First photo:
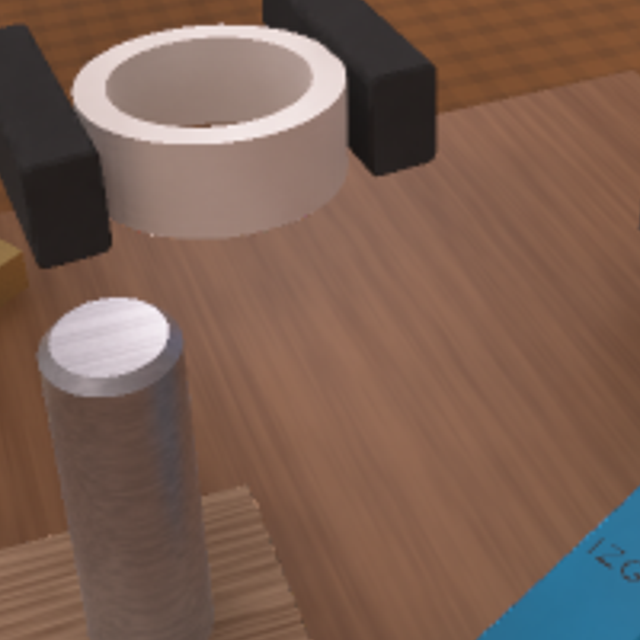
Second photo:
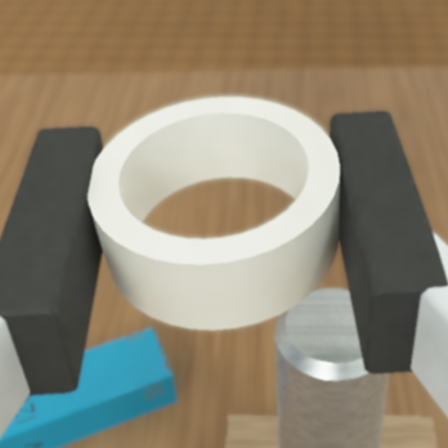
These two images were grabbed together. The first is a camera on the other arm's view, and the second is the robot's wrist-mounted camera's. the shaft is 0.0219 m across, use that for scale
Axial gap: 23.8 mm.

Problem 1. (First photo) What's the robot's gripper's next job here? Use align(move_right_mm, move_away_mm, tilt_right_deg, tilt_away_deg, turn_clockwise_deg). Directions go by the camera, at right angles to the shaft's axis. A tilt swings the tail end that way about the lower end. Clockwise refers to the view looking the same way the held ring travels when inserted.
align(-18.3, -5.0, -1, -4, 0)
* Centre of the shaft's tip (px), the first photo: [108, 336]
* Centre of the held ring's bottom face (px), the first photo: [215, 169]
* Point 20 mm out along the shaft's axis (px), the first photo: [92, 227]
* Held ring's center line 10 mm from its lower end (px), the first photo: [210, 107]
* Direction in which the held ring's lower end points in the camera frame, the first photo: [0.06, 0.90, 0.44]
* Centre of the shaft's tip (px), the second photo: [333, 324]
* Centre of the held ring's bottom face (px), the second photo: [223, 235]
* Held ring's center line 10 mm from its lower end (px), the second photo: [216, 191]
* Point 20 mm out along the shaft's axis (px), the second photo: [336, 244]
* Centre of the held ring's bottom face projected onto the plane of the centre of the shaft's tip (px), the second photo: [231, 331]
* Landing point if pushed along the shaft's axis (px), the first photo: [226, 299]
